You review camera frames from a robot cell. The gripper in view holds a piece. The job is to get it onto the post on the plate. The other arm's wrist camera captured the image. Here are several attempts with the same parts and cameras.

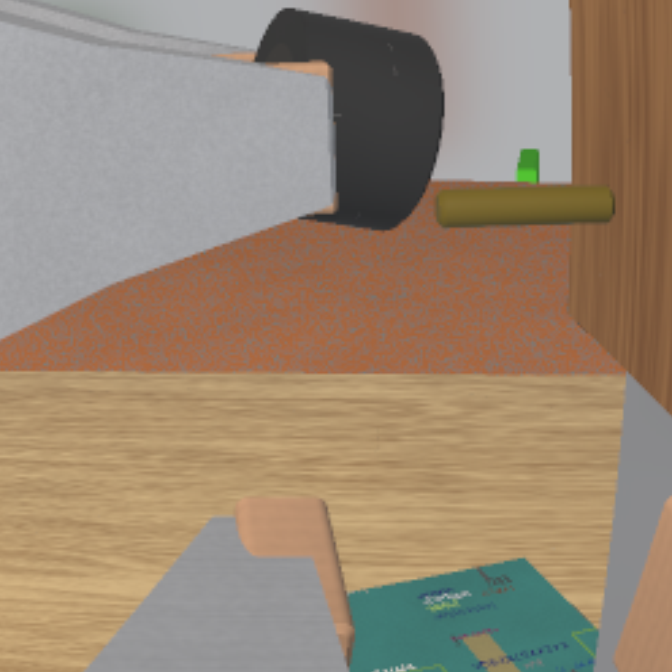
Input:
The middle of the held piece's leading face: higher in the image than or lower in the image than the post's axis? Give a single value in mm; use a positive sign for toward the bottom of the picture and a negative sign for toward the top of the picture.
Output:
-10.9

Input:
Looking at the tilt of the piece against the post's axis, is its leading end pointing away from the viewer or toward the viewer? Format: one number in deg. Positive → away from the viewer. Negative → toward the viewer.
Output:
16

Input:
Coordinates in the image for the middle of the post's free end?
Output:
(437, 209)

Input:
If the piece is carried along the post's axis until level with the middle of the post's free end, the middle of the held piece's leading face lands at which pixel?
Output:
(435, 131)

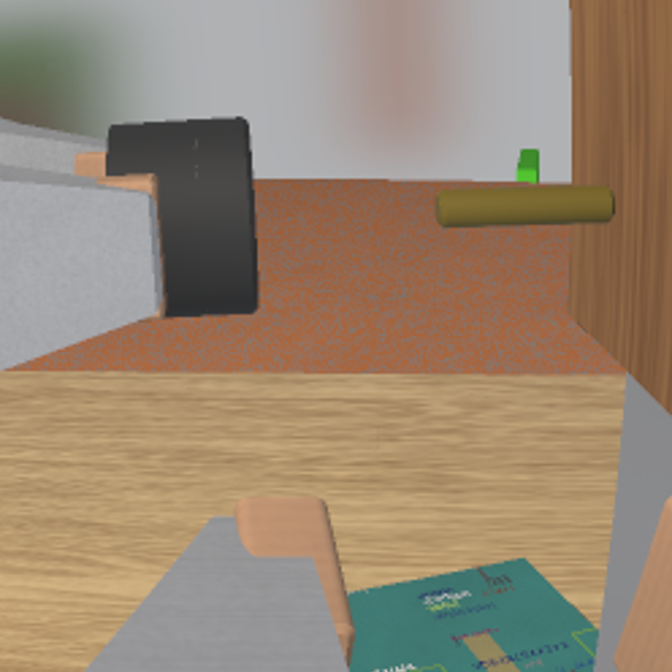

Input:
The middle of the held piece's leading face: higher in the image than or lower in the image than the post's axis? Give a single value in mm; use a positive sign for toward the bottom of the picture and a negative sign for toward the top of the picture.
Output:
-0.3

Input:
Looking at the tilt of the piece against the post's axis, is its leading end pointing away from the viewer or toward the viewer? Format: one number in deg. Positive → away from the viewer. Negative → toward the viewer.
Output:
0

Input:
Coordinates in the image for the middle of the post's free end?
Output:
(437, 209)

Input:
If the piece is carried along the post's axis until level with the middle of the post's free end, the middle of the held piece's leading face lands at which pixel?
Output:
(435, 207)

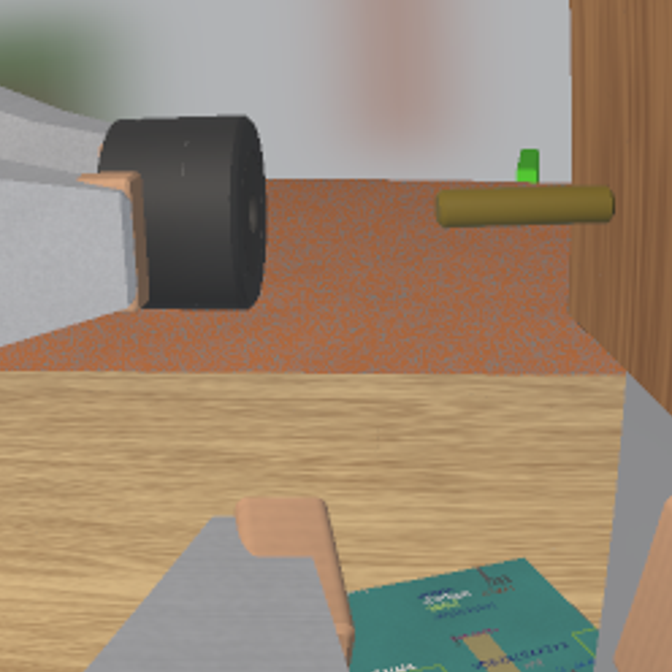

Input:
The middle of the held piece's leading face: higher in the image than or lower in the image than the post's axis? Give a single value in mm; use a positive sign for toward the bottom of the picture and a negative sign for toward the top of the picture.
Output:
-0.7

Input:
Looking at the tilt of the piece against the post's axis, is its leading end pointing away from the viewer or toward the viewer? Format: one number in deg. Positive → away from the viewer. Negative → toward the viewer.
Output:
-10

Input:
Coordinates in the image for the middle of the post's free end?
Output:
(437, 209)

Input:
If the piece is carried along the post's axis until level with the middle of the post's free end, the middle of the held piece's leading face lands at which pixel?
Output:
(433, 204)
